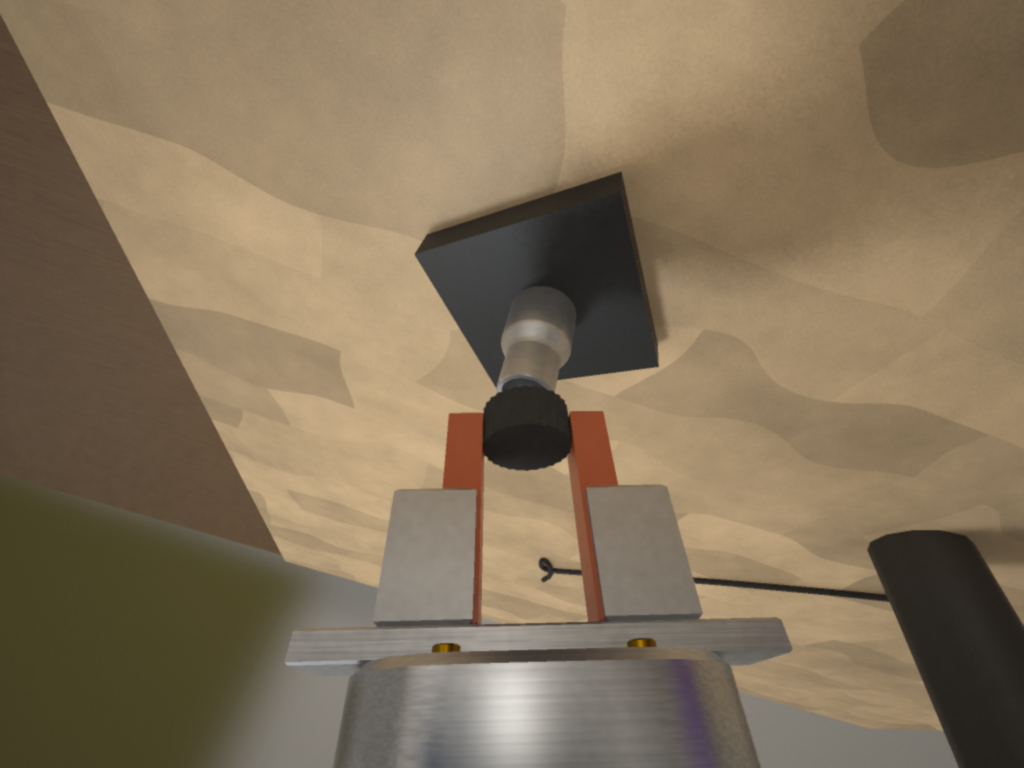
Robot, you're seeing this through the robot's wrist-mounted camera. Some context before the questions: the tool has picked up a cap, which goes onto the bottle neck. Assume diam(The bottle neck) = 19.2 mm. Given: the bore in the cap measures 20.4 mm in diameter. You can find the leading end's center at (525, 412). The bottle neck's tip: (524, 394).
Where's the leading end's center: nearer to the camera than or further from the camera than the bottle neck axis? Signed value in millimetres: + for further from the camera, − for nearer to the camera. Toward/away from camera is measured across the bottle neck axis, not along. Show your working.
Leading end at (525, 412), bottle neck at (524, 394)
Gap along the axis ≈ 12.2 mm
Pushed straight on, it lands at (531, 382)
Its miss has a component of 13.8 px nearer to the camera
Scale that way ≈ 2.02 px/mm
Offset = 13.8 / 2.02 = 6.8 mm
Answer: -6.8
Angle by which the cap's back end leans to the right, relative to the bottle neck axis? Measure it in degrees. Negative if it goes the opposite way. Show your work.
Leading end at (525, 412)
10 mm back along its center line: (526, 441)
If it were straight, that would be at (519, 440)
The difference has a component of 7.8 px to the right
At about 3.58 px/mm, that's 7.8 / 3.58 = 2.2 mm
Its back end leans asin(2.2 / 10) = 13° that way, so its leading end points to the left
Answer: +13
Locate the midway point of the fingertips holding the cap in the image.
(525, 423)
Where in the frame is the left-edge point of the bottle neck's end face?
(496, 388)
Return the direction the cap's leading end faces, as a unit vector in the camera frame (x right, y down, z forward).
[-0.02, -0.77, 0.64]
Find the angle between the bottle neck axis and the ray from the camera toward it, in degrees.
51°
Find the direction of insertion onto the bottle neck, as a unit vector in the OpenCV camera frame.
[0.19, -0.74, 0.64]
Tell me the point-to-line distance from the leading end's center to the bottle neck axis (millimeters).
7.0 mm
